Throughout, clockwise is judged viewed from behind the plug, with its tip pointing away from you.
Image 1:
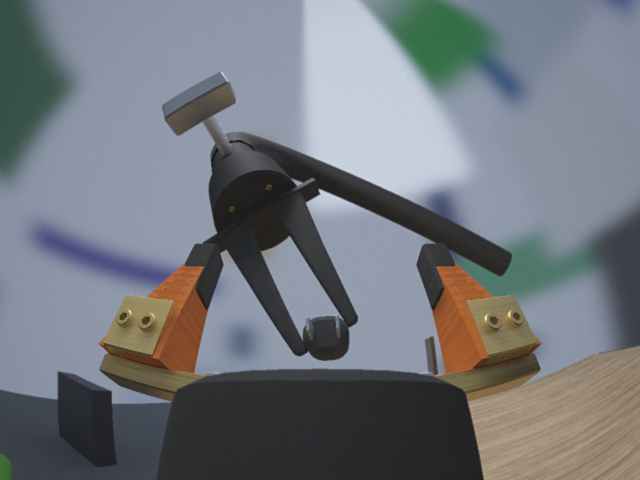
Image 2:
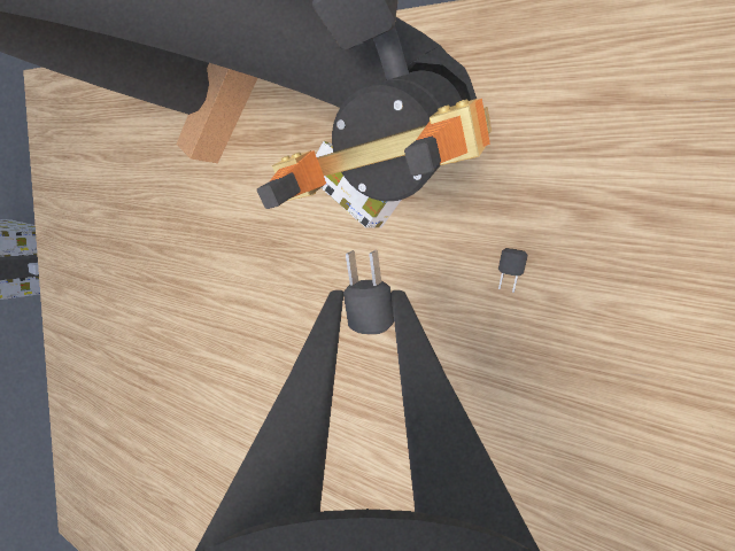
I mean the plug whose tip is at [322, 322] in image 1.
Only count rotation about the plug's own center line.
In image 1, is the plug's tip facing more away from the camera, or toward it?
Toward
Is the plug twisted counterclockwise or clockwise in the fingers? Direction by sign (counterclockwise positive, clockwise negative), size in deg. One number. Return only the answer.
+26.7
